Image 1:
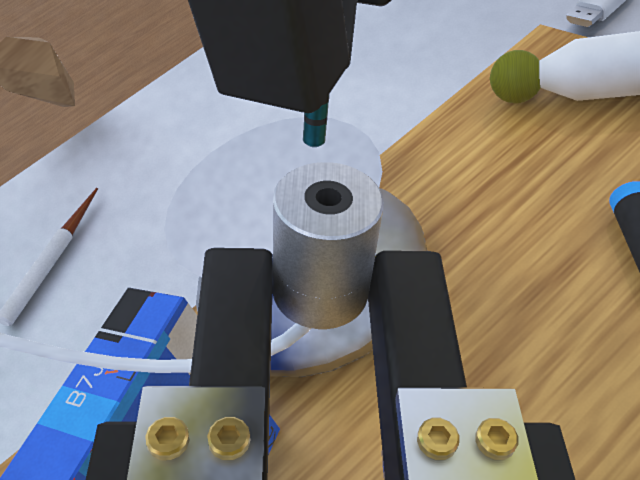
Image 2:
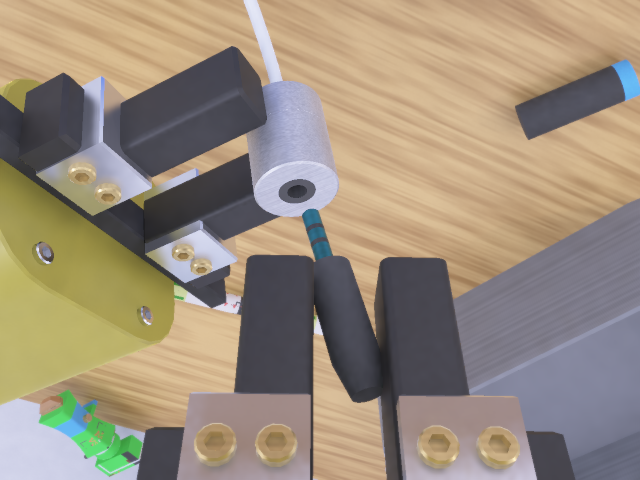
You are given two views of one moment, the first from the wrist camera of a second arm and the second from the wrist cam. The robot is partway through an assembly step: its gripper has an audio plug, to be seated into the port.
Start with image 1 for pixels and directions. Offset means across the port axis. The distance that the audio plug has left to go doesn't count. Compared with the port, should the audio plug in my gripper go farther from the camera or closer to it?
It should go closer to the camera.

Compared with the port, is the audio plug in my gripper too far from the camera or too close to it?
It's too far from the camera.

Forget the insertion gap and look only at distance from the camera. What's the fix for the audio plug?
Move it toward the camera.

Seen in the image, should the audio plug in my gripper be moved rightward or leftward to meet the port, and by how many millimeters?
Rightward, 3.0 mm

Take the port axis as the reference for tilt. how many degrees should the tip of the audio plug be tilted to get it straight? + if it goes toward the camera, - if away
-6°

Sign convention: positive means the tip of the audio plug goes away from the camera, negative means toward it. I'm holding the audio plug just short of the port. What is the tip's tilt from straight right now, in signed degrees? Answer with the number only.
-6
